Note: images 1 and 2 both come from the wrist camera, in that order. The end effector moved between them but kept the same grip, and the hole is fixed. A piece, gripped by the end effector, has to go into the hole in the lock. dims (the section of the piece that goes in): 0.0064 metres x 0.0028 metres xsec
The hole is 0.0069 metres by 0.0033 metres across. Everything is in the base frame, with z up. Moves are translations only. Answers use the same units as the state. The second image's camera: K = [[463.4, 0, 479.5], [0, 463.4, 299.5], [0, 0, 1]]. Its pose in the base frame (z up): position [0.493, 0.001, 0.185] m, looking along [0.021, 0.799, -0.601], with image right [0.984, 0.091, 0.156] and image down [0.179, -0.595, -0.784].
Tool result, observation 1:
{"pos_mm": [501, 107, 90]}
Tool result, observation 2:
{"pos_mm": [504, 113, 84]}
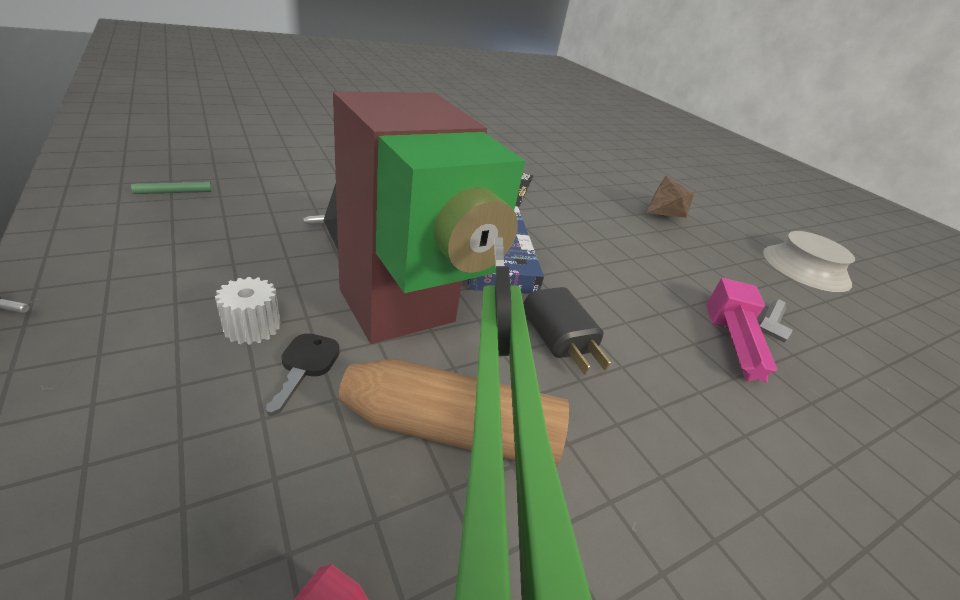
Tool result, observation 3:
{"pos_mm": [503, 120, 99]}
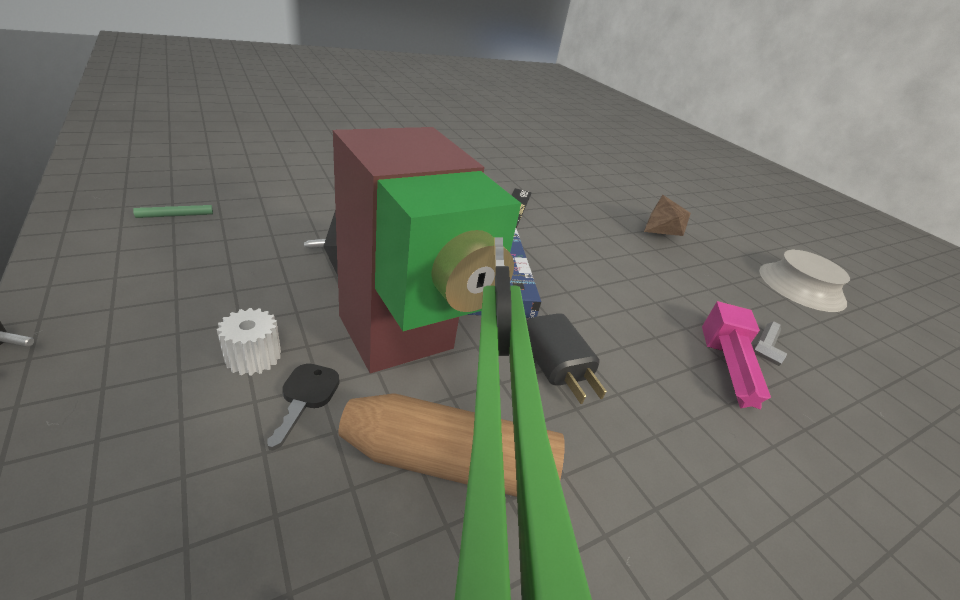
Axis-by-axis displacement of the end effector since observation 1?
[2, 13, 9]
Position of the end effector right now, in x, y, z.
[503, 120, 99]
